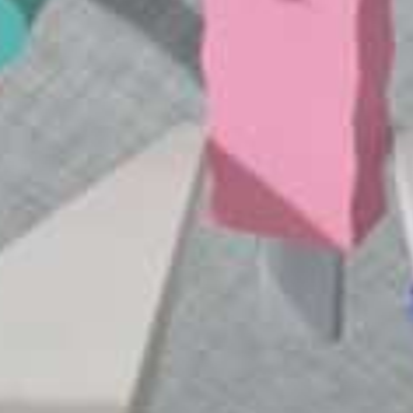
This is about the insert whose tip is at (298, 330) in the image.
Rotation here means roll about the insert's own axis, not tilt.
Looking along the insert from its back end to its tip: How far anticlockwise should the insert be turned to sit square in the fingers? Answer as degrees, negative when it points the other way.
23.1

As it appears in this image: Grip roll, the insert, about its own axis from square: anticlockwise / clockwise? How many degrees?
Clockwise, 23.1°
